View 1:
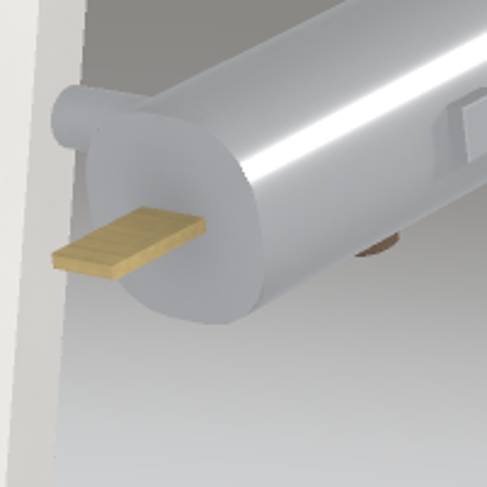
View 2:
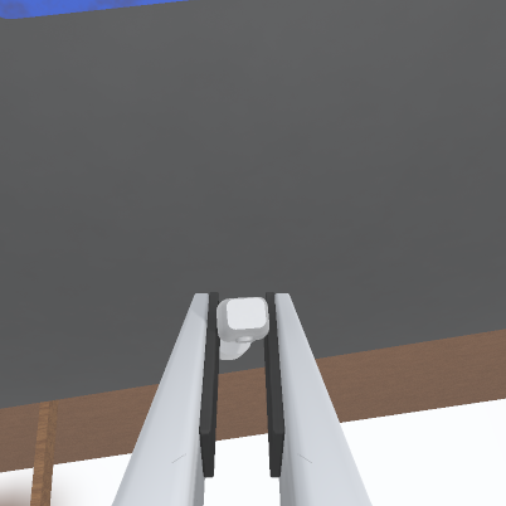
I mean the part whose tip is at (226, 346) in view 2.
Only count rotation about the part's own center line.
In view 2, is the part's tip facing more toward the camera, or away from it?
Away

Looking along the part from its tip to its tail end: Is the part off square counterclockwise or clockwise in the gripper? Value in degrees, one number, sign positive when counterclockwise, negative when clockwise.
-5
